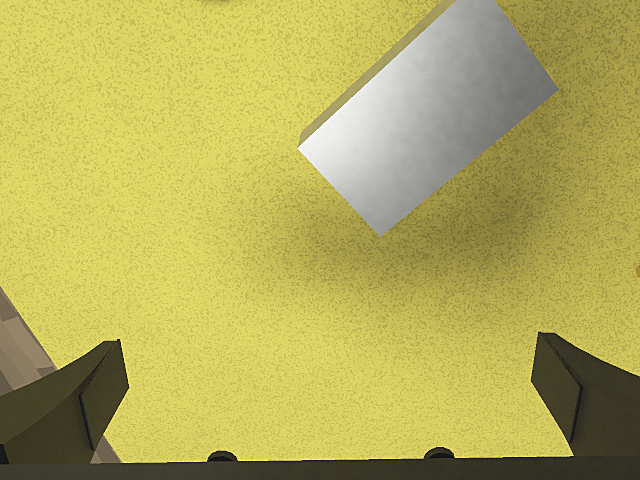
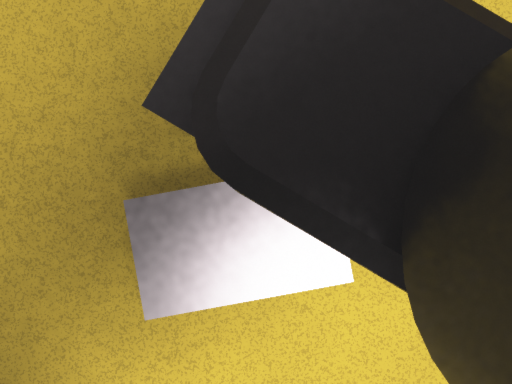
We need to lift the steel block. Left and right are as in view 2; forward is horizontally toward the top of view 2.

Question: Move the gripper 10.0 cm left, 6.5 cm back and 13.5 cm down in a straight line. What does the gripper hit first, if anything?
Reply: Nothing
